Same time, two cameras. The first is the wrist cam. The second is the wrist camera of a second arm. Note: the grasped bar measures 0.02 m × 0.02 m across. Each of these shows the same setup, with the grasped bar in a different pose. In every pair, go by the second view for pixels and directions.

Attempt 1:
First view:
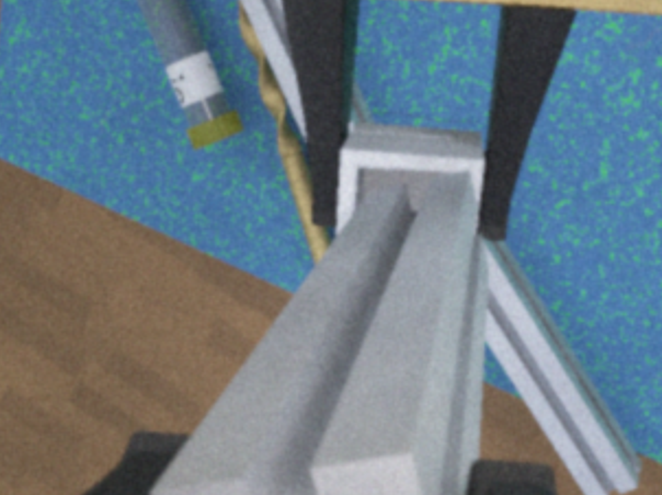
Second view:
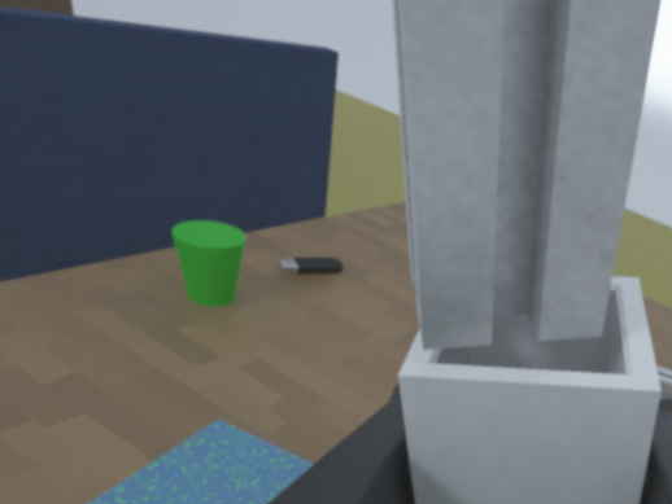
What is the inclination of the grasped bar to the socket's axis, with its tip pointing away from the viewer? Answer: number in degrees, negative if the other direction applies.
3
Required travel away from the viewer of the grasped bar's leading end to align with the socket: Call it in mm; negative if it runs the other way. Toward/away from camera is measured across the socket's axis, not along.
-0.4
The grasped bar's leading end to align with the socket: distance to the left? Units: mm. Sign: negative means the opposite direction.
-4.7
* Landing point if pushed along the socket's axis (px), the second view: [498, 317]

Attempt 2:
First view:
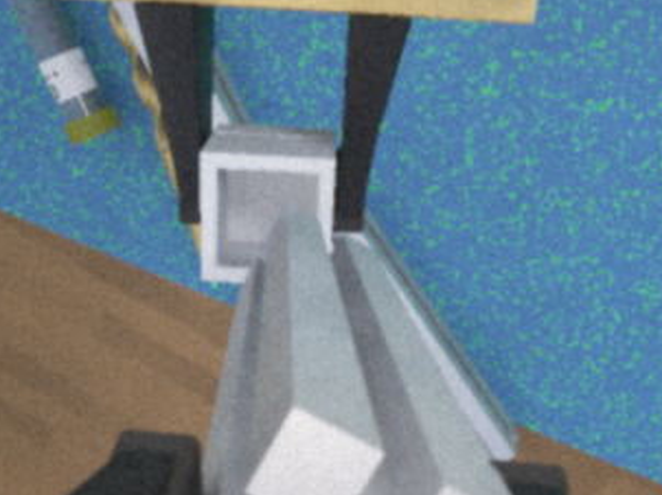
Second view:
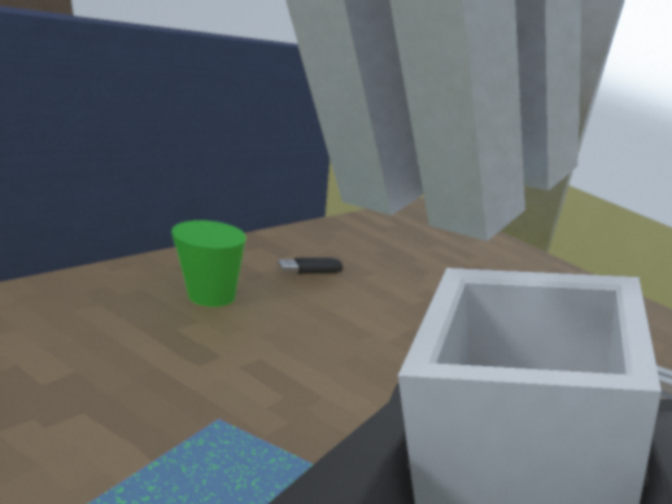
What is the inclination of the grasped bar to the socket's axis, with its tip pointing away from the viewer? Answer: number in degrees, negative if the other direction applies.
8
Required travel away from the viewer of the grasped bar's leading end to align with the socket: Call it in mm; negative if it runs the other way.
-6.2
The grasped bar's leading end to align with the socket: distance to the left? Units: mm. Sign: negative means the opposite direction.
-8.7
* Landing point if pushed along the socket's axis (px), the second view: [468, 297]

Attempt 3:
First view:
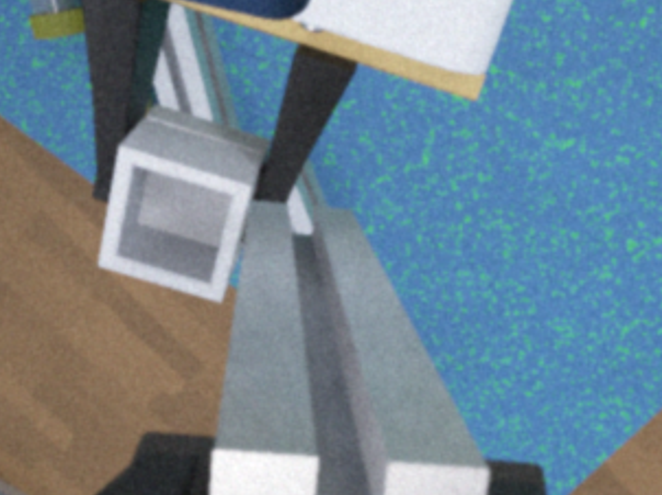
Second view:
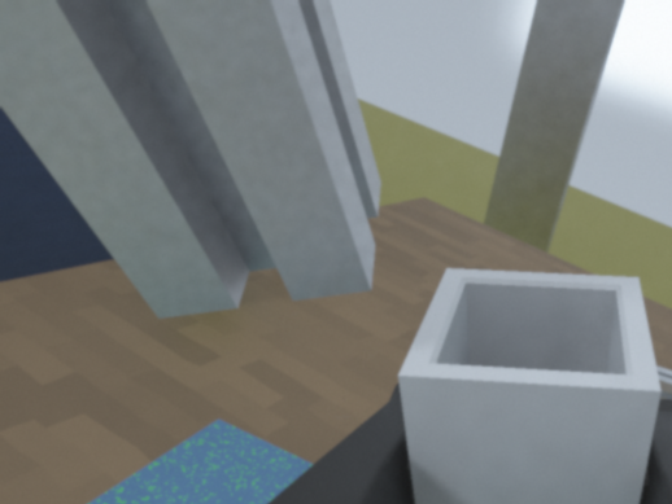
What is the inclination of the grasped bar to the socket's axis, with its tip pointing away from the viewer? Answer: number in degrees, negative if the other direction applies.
12
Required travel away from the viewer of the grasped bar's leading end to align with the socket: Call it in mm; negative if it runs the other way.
0.1
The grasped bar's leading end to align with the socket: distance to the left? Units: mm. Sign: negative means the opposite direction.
-27.7
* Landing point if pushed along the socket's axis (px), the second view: [305, 337]
